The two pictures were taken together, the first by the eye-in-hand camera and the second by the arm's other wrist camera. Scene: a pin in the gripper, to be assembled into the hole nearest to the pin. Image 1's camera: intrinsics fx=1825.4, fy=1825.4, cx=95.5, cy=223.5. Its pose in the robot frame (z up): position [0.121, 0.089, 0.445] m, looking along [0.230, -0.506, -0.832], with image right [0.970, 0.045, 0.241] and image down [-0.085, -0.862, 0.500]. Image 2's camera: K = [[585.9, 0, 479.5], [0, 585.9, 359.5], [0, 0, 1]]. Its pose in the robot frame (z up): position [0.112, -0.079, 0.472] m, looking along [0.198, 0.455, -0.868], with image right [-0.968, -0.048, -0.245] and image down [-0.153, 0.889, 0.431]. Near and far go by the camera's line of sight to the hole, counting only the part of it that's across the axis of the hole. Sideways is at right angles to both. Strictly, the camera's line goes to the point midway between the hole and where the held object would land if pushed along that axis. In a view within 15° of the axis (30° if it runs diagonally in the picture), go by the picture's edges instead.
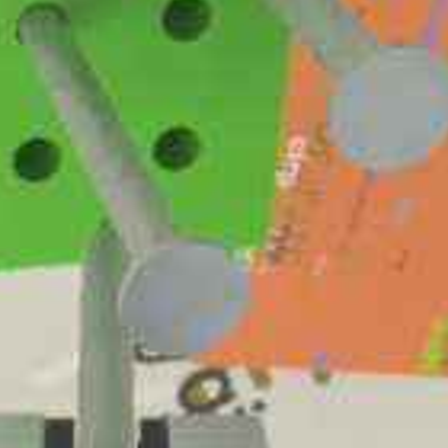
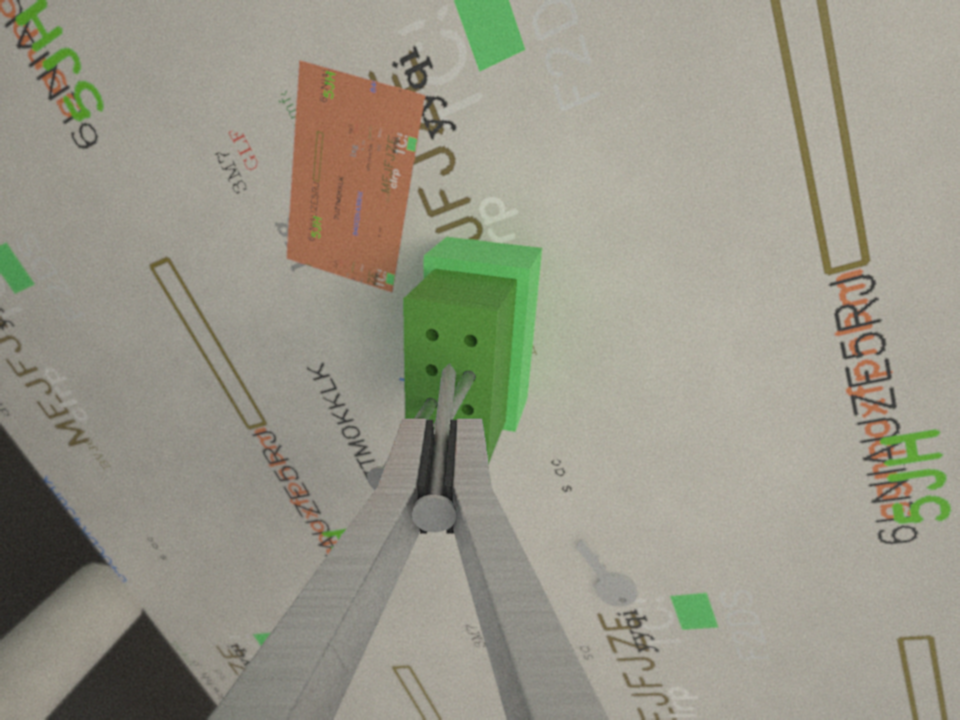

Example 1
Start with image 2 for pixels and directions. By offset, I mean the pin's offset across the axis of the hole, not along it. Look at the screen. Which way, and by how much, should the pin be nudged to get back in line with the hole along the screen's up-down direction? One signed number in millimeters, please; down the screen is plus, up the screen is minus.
-1.8 mm

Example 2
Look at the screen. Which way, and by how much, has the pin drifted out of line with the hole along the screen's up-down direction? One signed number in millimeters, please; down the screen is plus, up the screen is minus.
+1.8 mm

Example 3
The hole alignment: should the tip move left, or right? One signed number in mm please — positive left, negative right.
-2.9

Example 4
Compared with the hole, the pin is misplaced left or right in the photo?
Left
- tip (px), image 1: [106, 219]
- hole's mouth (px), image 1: [37, 160]
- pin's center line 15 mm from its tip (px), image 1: [106, 315]
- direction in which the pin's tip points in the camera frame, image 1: [0.00, -0.52, 0.86]
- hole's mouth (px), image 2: [470, 340]
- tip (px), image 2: [449, 364]
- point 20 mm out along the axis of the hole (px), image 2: [454, 366]
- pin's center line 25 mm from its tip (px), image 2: [445, 404]
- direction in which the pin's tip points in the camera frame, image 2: [0.00, -0.44, 0.90]
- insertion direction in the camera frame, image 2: [0.25, -0.43, 0.87]
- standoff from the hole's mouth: 15.2 mm
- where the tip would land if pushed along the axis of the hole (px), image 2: [462, 344]
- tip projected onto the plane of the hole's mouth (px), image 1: [67, 139]
